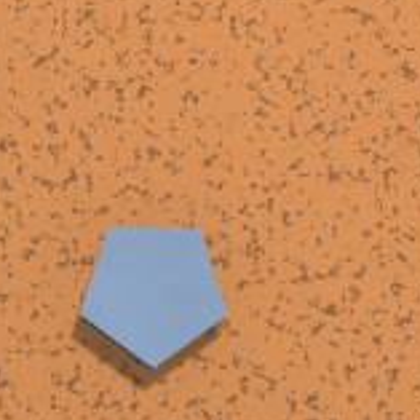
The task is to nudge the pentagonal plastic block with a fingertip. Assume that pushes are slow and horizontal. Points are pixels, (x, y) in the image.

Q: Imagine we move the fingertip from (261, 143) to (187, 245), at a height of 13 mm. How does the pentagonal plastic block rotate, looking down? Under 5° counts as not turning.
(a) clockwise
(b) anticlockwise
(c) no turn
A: c
